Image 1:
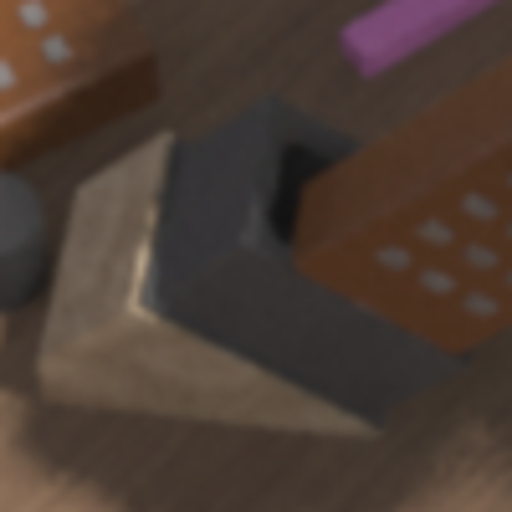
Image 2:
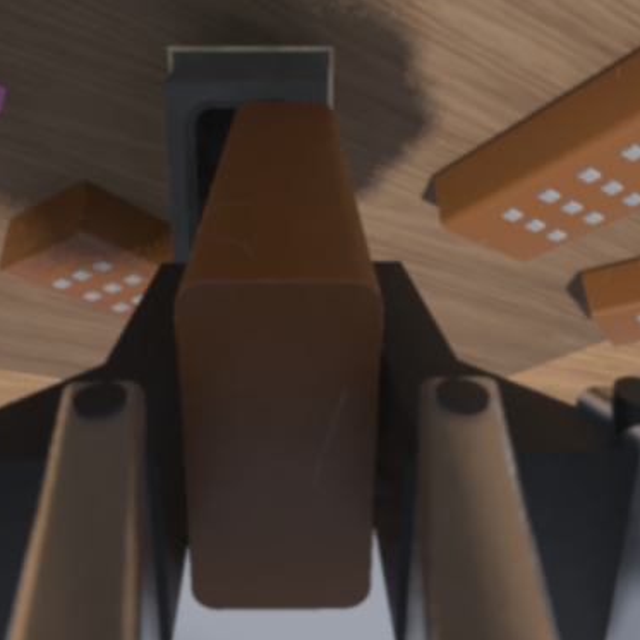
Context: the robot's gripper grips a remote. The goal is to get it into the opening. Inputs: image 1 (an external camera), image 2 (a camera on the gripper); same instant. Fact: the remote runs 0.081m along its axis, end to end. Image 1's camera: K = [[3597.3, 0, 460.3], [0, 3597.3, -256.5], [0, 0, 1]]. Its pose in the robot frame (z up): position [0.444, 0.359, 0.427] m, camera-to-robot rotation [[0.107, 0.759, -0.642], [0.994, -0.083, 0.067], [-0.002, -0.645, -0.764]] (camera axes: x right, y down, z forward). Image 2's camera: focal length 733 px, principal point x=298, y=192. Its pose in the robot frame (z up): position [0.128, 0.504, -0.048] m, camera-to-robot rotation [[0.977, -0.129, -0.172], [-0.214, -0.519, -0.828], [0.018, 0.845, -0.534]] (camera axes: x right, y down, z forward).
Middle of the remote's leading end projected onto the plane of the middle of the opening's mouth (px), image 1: x=378, y=271
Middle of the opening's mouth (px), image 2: x=248, y=207
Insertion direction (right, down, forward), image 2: [-0.02, -0.32, 0.95]
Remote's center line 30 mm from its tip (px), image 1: x=488, y=206
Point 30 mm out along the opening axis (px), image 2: x=240, y=267

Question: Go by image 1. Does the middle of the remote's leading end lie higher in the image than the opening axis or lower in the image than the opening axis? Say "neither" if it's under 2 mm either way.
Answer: Lower

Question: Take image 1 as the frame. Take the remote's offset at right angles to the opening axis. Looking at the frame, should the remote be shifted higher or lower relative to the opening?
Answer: Higher
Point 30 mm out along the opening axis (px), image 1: x=476, y=168

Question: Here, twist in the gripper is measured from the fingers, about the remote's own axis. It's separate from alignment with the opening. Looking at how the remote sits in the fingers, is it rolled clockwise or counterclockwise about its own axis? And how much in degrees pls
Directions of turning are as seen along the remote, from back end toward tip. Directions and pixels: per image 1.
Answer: 0 deg
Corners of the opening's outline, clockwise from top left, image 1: x=291, y=131, x=466, y=227, x=452, y=325, x=273, y=229

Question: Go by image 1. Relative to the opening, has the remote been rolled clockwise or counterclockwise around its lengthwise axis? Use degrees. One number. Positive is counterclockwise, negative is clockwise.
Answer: 0
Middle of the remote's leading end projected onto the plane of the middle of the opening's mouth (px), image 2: x=284, y=194

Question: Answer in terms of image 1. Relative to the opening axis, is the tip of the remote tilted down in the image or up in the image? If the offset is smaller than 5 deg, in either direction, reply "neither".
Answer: neither
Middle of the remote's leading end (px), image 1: x=383, y=268

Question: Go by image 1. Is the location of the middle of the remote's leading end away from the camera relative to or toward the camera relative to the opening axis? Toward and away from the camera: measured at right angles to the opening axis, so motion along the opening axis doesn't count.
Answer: Toward
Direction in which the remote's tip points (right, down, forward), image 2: [-0.01, -0.32, 0.95]

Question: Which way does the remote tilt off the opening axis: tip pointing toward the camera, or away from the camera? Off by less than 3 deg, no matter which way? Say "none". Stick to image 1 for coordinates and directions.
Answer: none
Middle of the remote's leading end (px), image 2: x=284, y=196
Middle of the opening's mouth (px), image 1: x=372, y=228

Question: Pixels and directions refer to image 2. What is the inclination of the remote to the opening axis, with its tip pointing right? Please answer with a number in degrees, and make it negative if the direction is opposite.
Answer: 1
